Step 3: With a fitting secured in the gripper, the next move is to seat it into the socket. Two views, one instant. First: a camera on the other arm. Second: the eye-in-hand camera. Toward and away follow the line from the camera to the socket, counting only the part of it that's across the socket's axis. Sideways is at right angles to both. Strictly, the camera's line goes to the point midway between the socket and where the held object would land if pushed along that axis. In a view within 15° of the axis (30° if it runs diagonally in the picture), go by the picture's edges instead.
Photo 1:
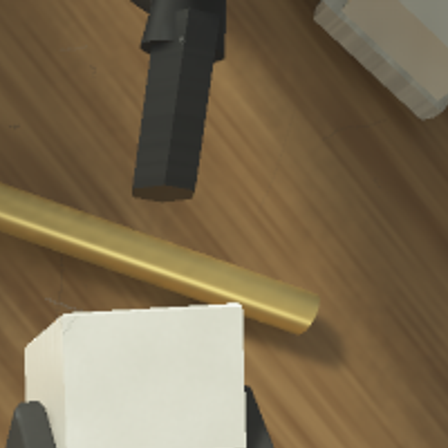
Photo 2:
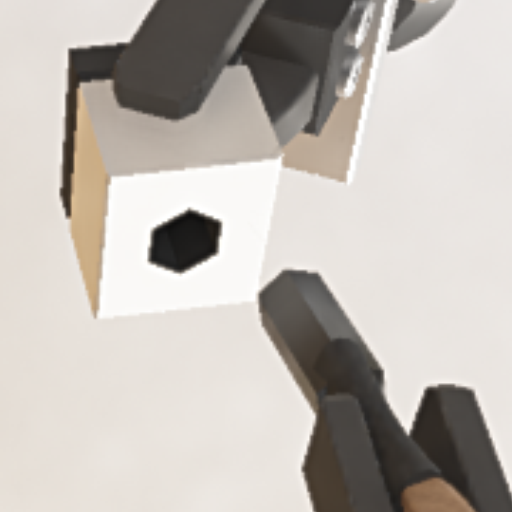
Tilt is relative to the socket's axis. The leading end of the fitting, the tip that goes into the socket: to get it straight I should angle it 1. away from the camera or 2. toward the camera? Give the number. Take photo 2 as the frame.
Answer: 2
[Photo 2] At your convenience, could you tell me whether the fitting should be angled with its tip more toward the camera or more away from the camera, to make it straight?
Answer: Toward
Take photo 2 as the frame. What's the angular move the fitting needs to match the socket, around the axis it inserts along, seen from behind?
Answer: 14 degrees clockwise
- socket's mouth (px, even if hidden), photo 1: [126, 325]
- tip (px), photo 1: [162, 193]
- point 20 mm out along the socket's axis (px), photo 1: [120, 147]
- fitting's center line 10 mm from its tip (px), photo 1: [176, 97]
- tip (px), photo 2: [288, 297]
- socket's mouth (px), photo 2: [184, 242]
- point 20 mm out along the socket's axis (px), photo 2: [228, 372]
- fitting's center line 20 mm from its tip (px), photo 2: [360, 411]
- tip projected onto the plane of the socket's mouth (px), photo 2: [259, 218]
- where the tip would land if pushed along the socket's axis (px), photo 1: [166, 309]
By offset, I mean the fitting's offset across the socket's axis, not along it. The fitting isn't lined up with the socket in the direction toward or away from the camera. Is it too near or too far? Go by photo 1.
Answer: Too near
